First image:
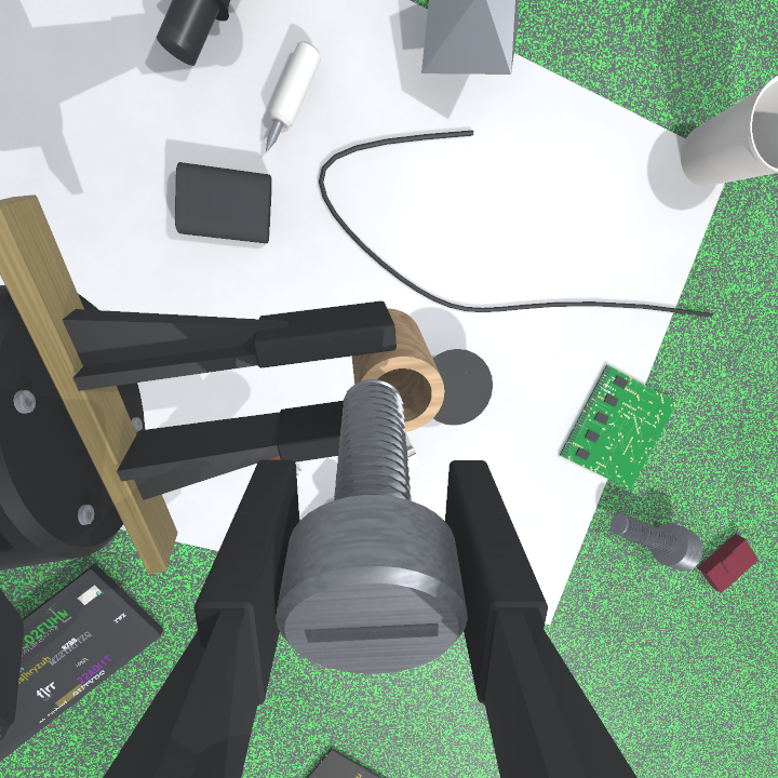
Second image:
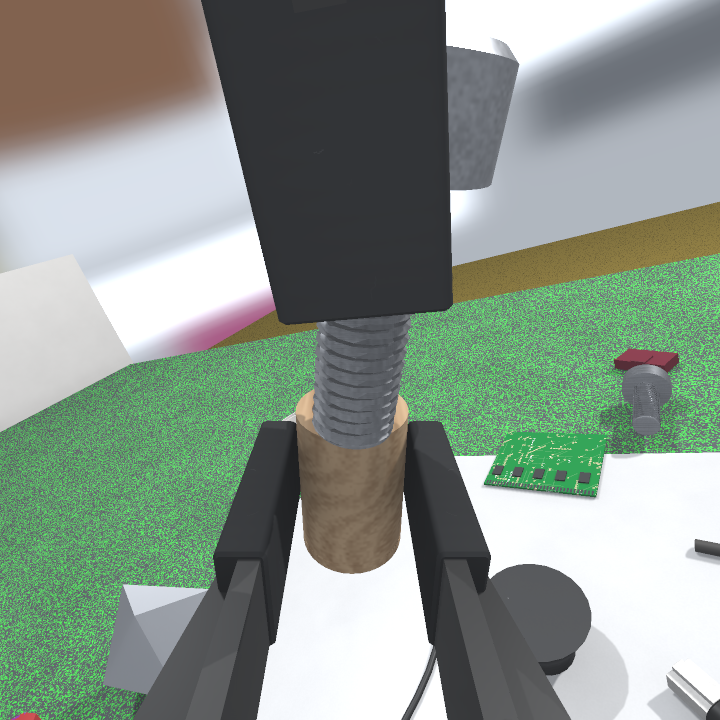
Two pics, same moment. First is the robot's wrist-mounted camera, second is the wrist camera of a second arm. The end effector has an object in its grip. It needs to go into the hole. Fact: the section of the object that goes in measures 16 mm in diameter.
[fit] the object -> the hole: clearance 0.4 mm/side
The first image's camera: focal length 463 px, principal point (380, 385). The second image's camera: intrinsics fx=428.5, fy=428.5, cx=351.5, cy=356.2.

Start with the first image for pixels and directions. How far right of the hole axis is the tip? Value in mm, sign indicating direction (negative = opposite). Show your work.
Tip at (373, 402), hole at (400, 396)
Gap along the axis ≈ 1.1 mm
Pushed straight in, it lands at (372, 400)
Its miss has a component of 28.2 px left
Scale that way ≈ 3.76 px/mm
Offset = 28.2 / 3.76 = 7.5 mm
So: -7.5
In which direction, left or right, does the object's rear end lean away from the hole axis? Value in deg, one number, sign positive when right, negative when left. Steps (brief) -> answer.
Tip at (373, 402)
50 mm back along its center line: (372, 573)
If it were straight, that would be at (398, 555)
The difference has a component of 30.9 px left
At about 5.79 px/mm, that's 30.9 / 5.79 = 5.3 mm
Its rear end leans asin(5.3 / 50) = 6° that way, so its tip points right
So: -6
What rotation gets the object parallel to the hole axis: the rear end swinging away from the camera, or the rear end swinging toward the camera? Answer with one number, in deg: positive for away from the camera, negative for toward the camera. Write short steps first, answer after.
Tip at (373, 402)
50 mm back along its center line: (372, 573)
If it were straight, that would be at (398, 555)
The difference has a component of 14.4 px away from the camera
At about 3.93 px/mm, that's 14.4 / 3.93 = 3.7 mm
Its rear end leans asin(3.7 / 50) = 4° that way, so its tip points toward the camera
So: -4
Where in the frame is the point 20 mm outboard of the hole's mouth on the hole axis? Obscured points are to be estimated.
(412, 441)
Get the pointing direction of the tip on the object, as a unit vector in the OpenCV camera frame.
[-0.01, -0.57, 0.82]
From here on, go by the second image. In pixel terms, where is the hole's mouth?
(352, 407)
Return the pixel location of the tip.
(352, 423)
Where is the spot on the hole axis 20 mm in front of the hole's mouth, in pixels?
(352, 318)
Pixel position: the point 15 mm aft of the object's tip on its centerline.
(360, 356)
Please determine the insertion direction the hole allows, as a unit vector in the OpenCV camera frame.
[0.00, 0.91, 0.42]
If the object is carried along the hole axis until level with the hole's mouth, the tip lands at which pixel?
(352, 428)
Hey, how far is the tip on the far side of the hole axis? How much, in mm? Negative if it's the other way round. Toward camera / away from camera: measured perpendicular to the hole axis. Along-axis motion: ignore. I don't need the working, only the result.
-7.5
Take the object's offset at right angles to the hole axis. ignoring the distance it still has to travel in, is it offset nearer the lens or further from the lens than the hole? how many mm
nearer the lens, 7.5 mm
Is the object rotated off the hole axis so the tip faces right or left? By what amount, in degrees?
Left, 5°
